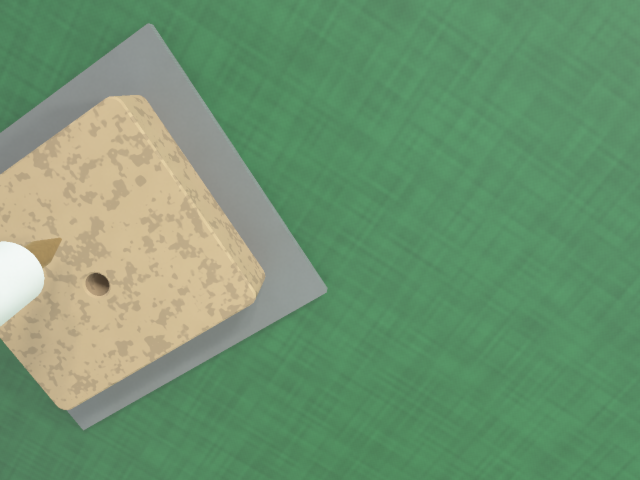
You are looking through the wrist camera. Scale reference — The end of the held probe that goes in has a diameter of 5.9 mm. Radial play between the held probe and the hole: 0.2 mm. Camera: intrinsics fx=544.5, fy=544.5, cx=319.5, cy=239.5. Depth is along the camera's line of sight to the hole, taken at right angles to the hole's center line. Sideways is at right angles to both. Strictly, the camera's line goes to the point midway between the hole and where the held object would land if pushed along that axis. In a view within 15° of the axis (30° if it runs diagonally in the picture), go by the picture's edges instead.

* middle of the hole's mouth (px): (96,285)
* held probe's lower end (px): (60,239)
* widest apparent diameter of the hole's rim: 25 px
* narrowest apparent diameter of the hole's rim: 22 px
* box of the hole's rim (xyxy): [84, 273, 108, 296]
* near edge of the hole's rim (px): (105,279)
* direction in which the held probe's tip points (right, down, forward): [0.06, -0.35, 0.93]
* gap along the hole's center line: 7.7 mm
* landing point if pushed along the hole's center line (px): (76,230)
